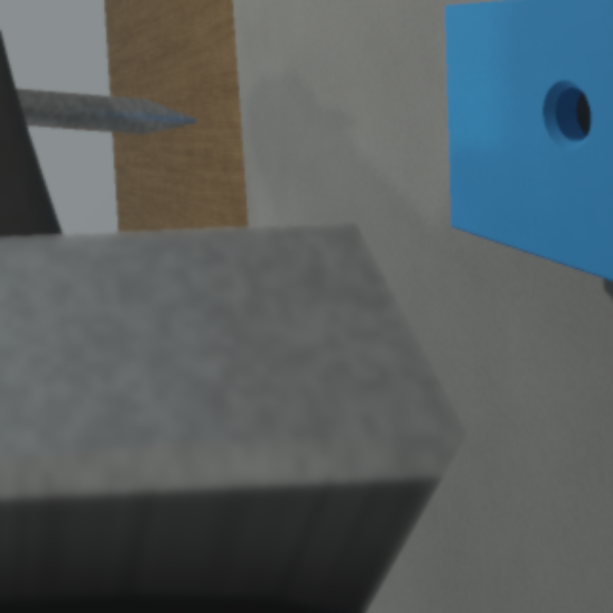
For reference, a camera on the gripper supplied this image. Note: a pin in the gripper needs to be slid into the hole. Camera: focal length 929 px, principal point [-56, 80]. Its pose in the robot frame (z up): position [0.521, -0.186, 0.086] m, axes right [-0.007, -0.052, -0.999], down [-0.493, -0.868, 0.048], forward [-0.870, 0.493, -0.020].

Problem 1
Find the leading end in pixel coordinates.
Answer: [195, 121]
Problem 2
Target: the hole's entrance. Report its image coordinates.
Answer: [566, 115]
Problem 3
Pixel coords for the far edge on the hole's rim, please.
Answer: [548, 115]
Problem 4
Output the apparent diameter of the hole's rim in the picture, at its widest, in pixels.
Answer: 54 px
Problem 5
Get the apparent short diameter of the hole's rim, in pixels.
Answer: 37 px
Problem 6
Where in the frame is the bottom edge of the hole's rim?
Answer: [568, 142]
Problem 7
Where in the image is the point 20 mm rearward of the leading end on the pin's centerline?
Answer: [32, 107]
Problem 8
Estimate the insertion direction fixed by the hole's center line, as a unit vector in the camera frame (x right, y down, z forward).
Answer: [1.00, -0.05, 0.02]
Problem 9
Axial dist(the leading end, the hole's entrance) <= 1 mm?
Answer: no
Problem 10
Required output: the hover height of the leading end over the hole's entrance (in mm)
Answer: 39.3 mm
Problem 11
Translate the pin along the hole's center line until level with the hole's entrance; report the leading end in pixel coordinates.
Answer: [518, 105]
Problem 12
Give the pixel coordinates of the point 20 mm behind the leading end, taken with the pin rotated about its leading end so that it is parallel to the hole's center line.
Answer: [29, 129]
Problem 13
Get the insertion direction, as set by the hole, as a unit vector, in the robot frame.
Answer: [0.00, 0.00, -1.00]
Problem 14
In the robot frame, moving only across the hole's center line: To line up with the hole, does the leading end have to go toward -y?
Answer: yes
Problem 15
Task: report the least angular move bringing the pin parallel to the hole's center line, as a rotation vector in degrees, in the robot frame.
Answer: [4, -8, 0]
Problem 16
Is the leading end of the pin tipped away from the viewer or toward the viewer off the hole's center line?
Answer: away
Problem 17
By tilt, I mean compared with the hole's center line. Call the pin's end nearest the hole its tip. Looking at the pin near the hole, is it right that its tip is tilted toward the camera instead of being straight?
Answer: No
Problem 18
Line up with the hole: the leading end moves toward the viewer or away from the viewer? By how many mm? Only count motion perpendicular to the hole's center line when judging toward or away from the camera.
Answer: toward, 8.2 mm
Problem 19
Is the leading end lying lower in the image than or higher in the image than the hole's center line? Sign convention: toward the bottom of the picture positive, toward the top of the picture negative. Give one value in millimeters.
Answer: -1.4
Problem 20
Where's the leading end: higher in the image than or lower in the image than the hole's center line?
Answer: higher
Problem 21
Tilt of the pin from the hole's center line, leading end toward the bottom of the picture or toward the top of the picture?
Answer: down
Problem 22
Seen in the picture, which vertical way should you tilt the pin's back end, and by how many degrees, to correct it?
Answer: Down, 7°
